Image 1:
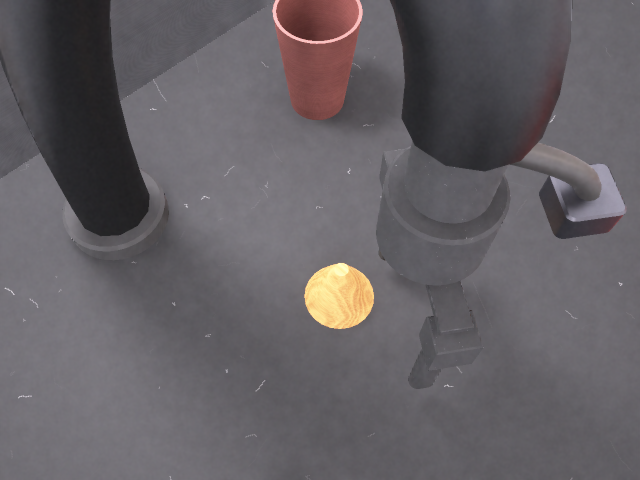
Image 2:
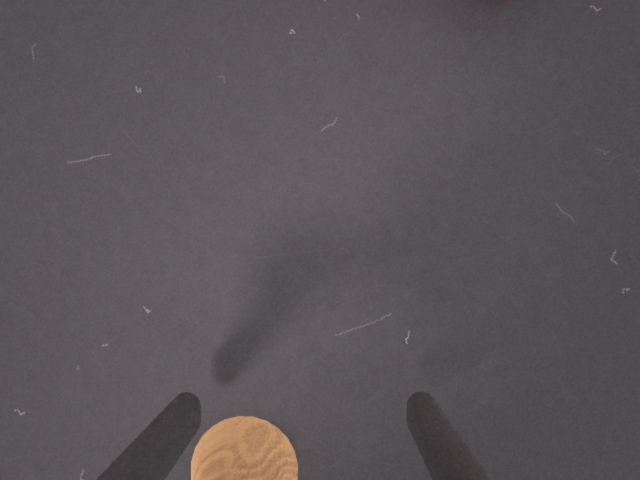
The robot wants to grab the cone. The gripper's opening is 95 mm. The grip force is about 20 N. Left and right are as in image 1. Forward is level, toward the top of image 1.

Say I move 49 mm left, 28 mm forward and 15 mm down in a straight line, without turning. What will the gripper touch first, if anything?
Nothing
